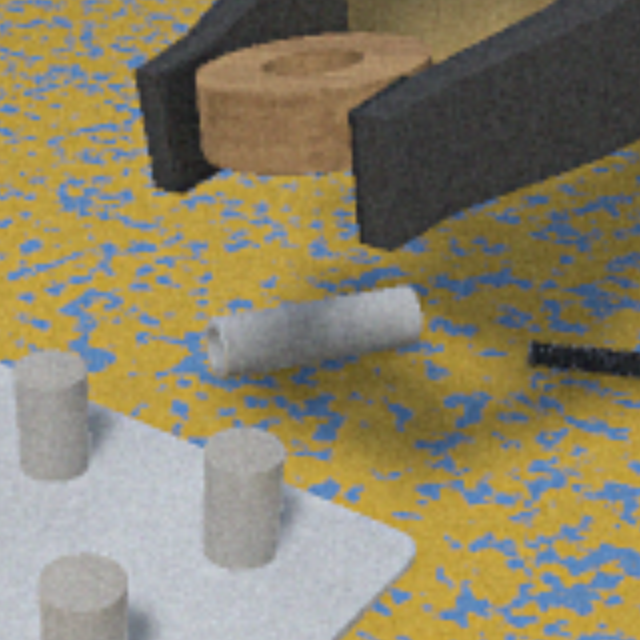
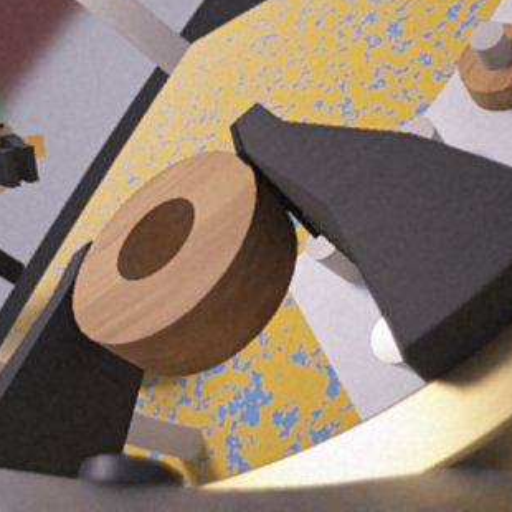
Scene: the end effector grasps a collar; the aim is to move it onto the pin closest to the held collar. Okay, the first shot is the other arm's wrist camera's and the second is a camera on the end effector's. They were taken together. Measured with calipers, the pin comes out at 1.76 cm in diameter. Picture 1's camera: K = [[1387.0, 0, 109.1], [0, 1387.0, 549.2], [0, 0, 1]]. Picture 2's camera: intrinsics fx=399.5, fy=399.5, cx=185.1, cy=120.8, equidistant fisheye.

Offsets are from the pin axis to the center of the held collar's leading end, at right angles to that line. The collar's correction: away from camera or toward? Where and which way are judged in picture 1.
Away from the camera.
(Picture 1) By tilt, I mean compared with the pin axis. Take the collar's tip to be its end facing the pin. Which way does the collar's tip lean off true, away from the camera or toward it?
Toward
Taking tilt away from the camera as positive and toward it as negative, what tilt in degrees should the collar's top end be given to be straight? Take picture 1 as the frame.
-6°
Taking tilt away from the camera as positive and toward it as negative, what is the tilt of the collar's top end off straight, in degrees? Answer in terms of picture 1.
+6°
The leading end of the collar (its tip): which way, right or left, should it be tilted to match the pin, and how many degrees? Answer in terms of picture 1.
Left, 8°
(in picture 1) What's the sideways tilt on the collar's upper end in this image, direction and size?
Left, 8°
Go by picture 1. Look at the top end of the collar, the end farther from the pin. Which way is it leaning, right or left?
Left
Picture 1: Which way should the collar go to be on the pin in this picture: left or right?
left
